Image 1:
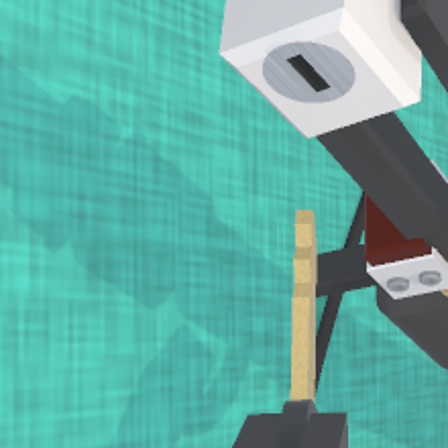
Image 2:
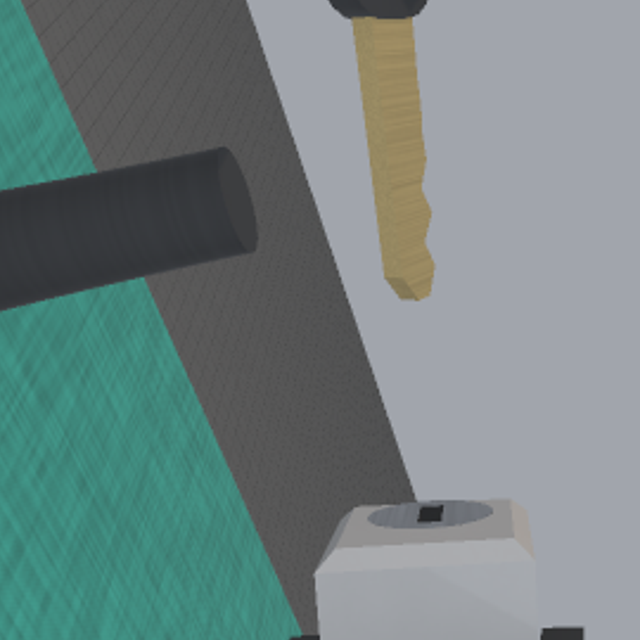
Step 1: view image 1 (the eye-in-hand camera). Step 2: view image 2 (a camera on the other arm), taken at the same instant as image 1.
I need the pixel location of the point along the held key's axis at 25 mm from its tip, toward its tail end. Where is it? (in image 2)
[387, 53]
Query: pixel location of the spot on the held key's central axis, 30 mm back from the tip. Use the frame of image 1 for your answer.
[302, 418]
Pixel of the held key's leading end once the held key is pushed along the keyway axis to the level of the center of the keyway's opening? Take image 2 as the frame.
[429, 517]
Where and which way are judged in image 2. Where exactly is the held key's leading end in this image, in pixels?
[415, 297]
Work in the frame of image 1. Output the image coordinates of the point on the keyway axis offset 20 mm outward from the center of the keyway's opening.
[300, 181]
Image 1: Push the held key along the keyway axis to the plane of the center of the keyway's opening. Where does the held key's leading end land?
[315, 80]
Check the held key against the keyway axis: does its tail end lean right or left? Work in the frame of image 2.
Left
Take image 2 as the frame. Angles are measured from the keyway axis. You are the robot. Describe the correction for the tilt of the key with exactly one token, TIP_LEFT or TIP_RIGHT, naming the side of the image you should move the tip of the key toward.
TIP_LEFT
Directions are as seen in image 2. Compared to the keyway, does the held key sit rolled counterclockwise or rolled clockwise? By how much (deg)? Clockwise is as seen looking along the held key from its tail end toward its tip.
Clockwise, 27 deg
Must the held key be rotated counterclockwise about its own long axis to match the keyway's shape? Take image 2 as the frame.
Yes
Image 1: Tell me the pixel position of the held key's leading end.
[305, 213]
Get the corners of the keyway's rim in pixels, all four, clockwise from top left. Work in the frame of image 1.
[285, 59], [300, 53], [331, 87], [316, 92]
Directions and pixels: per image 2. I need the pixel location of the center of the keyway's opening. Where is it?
[430, 513]
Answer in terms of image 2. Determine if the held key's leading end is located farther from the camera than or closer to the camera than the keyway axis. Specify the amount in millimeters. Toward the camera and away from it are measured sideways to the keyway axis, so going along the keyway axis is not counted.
Closer, 2 mm
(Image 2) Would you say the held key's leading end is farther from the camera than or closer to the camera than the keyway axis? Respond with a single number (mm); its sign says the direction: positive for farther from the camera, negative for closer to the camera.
-2
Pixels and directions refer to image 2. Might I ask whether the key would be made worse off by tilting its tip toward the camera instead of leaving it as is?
No
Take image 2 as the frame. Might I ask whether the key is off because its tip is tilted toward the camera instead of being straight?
No
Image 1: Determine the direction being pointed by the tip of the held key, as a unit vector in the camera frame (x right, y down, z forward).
[-0.04, -0.94, 0.33]
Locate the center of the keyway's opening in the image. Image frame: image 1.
[309, 73]
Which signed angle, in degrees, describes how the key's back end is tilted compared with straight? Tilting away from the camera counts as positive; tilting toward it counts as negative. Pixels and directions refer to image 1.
+9°
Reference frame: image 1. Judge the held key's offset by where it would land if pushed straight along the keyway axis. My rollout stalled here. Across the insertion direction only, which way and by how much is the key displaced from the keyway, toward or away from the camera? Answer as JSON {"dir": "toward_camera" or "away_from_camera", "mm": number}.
{"dir": "away_from_camera", "mm": 2}
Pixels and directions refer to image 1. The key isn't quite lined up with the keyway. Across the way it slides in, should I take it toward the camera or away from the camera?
toward
